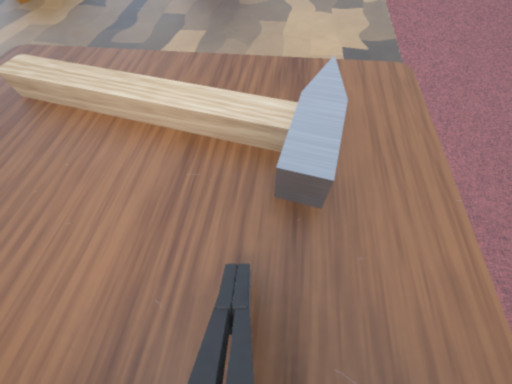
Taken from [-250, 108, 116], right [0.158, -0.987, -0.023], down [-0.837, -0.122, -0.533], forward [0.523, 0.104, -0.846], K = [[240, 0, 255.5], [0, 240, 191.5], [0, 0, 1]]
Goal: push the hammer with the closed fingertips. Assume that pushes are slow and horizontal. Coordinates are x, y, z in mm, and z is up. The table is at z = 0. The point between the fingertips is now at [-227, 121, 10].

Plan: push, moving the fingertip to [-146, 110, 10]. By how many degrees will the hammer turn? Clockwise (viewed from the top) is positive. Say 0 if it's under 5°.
0
